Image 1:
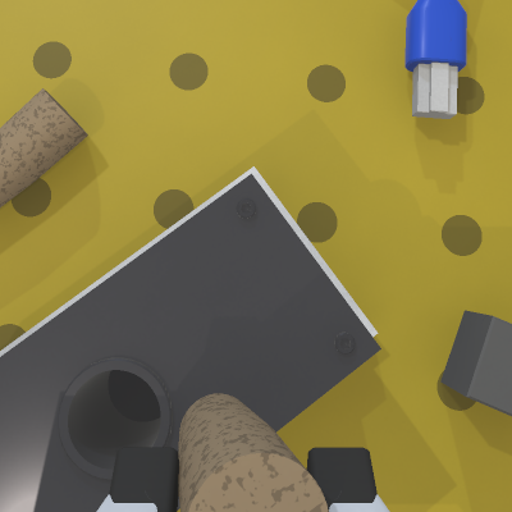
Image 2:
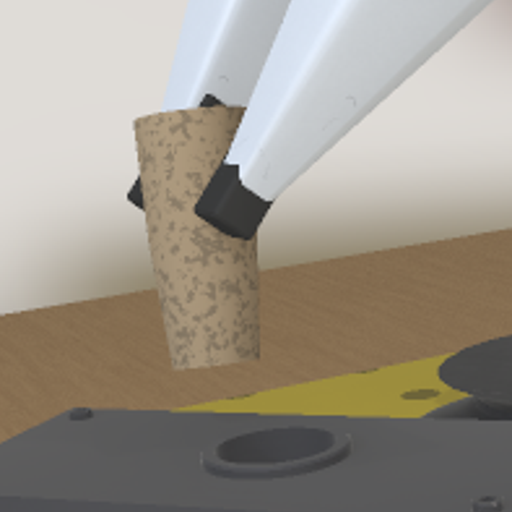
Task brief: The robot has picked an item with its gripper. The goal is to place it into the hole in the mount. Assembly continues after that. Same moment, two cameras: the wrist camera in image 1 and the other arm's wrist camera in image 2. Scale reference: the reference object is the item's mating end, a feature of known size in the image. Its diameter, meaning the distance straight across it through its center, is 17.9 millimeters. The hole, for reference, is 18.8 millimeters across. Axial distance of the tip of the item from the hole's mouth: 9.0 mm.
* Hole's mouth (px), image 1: [114, 419]
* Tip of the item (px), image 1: [217, 433]
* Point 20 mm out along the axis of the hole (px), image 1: [92, 445]
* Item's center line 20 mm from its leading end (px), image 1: [233, 472]
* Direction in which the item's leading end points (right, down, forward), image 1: [-0.17, 0.14, 0.98]
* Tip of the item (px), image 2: [216, 363]
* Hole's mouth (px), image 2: [275, 445]
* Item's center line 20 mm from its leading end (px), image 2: [203, 240]
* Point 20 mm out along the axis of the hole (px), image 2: [263, 314]
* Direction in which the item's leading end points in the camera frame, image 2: [0.12, 0.98, -0.16]
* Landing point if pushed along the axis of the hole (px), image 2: [221, 418]
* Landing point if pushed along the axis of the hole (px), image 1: [218, 422]
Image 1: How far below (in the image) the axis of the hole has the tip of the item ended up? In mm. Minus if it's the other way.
1
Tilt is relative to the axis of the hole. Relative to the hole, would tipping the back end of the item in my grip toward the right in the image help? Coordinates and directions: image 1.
No
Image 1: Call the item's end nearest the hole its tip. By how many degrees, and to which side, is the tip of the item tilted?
10° to the left
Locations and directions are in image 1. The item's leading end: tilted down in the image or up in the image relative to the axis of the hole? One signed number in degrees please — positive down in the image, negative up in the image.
-4
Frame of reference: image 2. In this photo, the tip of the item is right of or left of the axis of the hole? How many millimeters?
8 mm left
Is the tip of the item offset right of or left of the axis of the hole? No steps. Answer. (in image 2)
Left
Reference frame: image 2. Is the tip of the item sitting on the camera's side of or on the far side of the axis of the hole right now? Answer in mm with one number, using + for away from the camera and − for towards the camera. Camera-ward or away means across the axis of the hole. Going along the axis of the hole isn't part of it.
19
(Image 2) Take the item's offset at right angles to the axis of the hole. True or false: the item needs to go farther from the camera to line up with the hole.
False
